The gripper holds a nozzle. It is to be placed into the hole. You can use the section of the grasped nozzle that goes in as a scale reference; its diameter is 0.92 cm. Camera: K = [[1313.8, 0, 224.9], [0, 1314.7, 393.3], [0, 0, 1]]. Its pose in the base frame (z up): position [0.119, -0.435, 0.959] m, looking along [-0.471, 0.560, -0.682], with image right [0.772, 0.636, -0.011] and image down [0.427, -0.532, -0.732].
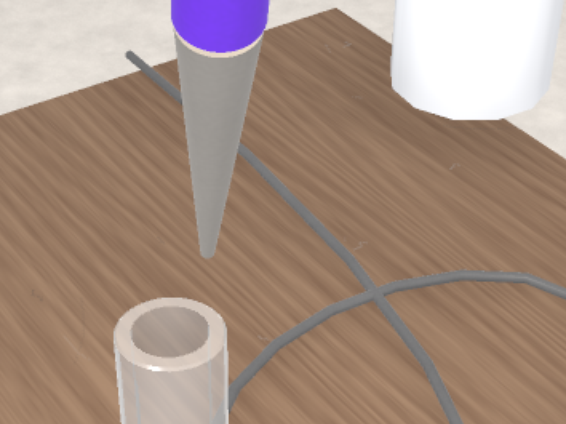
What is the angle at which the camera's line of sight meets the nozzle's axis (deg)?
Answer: 31

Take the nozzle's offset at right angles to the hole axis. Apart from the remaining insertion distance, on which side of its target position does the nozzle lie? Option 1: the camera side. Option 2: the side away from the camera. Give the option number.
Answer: 1

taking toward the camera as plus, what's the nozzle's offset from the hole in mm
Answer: +3 mm

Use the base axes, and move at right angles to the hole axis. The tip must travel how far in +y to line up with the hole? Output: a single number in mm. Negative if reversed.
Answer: -2

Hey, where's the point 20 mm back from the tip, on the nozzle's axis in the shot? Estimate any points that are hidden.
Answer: (211, 164)

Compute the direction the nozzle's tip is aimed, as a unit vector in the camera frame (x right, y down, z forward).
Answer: [-0.04, 0.41, 0.91]

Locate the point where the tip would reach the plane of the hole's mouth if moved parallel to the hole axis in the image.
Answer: (209, 342)

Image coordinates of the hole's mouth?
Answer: (170, 331)

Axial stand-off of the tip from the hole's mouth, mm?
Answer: 15 mm

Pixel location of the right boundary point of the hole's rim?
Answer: (209, 329)

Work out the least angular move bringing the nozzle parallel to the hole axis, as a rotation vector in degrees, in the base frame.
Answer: [-16, -16, 0]

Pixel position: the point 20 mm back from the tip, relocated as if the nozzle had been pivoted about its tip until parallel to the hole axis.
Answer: (204, 118)

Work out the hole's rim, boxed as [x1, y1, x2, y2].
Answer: [130, 306, 209, 357]

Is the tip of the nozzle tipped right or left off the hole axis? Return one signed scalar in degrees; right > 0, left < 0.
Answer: -2

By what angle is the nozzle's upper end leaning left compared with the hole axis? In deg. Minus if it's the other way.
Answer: -2

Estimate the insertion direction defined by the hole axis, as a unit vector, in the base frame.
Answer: [0.00, 0.00, -1.00]

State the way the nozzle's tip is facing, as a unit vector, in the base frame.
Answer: [-0.28, 0.26, -0.92]

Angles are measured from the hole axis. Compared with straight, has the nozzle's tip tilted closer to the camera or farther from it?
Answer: Farther from the camera.

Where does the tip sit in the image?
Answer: (207, 252)

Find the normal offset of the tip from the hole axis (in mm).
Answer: 6
